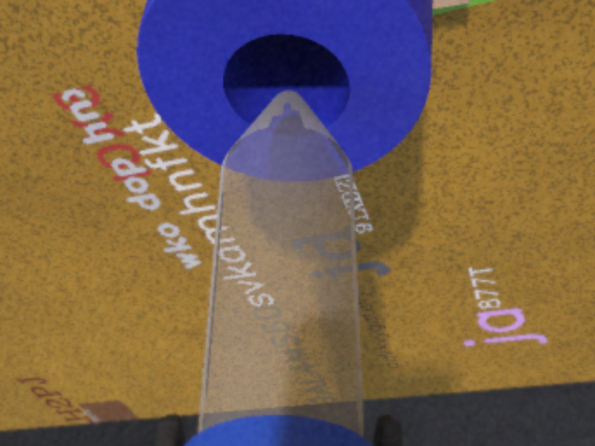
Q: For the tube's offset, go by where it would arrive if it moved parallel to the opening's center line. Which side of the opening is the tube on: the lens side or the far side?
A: the far side

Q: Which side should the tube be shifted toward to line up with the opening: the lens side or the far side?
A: the lens side

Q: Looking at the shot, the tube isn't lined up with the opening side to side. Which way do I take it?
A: Left

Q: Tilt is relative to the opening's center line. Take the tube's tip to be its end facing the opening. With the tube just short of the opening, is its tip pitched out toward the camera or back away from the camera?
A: Back away from the camera

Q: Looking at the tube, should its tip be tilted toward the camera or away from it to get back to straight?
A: toward

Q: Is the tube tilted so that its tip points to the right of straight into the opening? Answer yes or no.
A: no

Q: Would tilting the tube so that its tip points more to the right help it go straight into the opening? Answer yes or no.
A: yes
